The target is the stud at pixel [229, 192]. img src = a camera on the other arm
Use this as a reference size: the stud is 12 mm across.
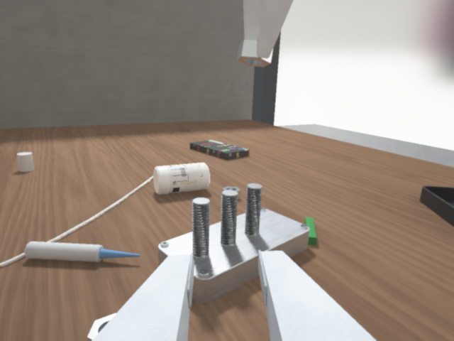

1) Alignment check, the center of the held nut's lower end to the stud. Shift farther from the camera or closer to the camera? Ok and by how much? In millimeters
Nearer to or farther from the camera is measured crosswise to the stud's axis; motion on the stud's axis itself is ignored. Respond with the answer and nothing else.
Closer, 1 mm
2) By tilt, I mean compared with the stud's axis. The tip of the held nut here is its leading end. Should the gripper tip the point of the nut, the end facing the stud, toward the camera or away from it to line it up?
Away from it
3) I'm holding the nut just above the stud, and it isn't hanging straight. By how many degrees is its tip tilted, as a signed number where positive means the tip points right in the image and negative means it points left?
-7°
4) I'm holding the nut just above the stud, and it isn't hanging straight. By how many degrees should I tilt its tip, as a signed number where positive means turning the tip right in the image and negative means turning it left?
7°
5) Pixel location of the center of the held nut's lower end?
(253,62)
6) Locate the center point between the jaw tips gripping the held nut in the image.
(256,58)
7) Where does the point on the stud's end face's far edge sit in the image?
(230,189)
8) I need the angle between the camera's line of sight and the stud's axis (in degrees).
70 deg
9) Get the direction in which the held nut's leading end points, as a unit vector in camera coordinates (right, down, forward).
[-0.16, 0.98, 0.06]
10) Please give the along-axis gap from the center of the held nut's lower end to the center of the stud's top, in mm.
88 mm
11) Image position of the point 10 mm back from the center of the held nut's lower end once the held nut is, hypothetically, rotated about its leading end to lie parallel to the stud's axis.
(254,45)
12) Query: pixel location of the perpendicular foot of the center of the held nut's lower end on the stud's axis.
(234,61)
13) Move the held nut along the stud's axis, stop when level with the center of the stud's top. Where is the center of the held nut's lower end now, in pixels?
(246,193)
